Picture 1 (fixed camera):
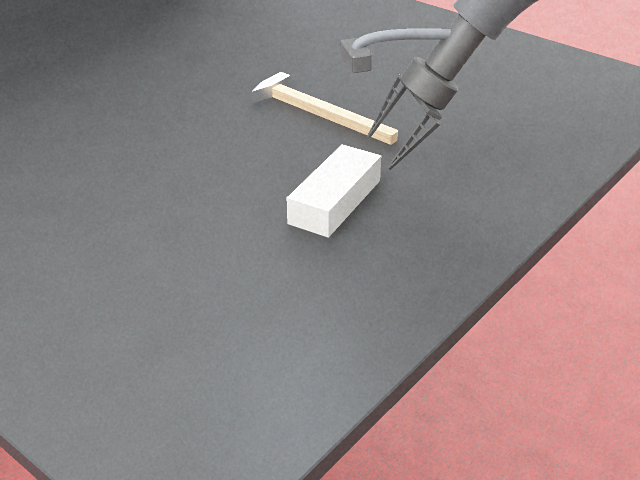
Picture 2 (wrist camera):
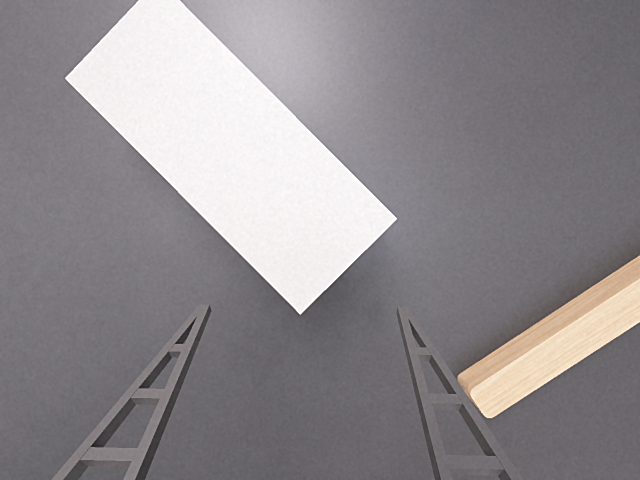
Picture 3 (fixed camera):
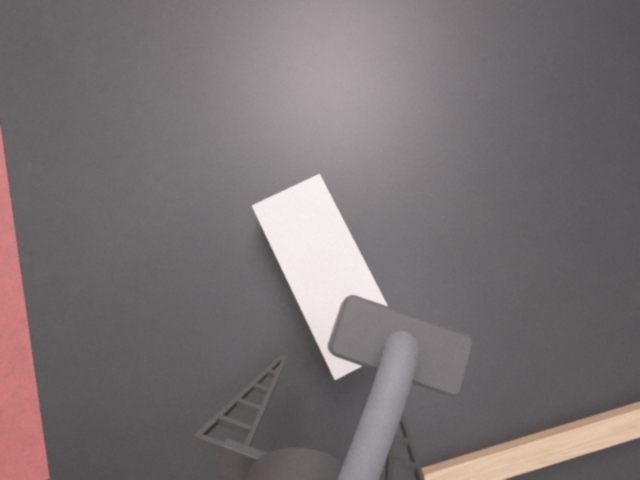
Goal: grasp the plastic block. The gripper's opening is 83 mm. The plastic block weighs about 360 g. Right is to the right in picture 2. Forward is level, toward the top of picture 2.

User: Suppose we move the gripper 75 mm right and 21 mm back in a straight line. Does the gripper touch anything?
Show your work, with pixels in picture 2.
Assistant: Path of the gripper's tip: [303, 308] to [472, 357]
Height above the table: 47 mm to 47 mm
Nothing is in the way.
Answer: No
